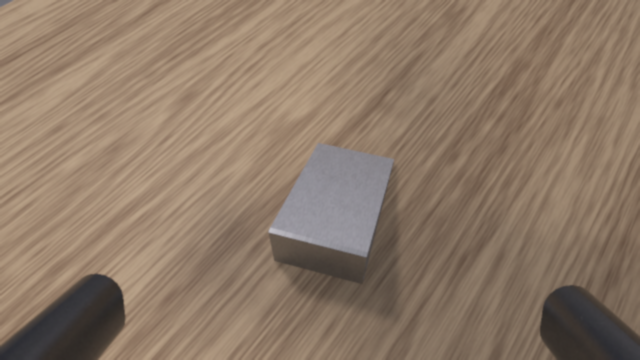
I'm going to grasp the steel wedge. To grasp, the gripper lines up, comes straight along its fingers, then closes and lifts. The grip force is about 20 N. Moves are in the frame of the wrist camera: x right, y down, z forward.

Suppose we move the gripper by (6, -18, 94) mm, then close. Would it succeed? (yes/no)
yes

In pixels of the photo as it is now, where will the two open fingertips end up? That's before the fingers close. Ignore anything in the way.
(235, 201) and (447, 205)

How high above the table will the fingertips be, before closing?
11 mm
